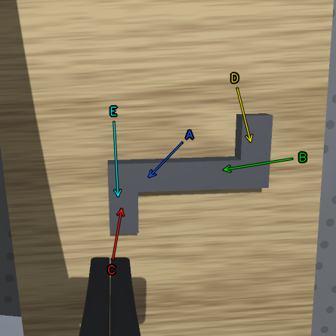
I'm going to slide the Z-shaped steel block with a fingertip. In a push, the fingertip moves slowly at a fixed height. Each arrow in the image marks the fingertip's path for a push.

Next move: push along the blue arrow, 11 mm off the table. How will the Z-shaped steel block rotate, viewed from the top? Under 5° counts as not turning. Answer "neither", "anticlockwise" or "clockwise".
anticlockwise
